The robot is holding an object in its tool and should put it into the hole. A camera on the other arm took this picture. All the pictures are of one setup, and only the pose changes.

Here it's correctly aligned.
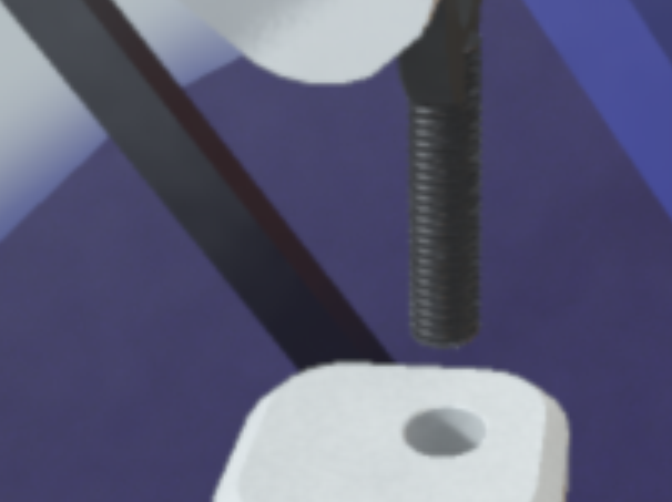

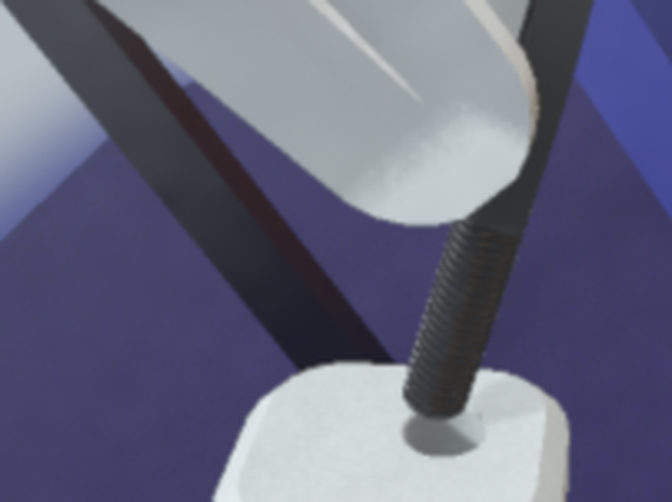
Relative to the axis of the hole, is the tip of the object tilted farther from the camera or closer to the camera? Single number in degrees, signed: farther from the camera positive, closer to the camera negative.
9

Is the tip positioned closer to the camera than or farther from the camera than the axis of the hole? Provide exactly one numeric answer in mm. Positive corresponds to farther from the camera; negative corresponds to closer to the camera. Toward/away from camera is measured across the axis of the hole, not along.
1.1
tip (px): [434, 397]
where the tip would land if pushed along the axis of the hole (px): [434, 422]
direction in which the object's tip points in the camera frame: [-0.30, 0.83, 0.47]
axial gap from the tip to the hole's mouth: 2.6 mm
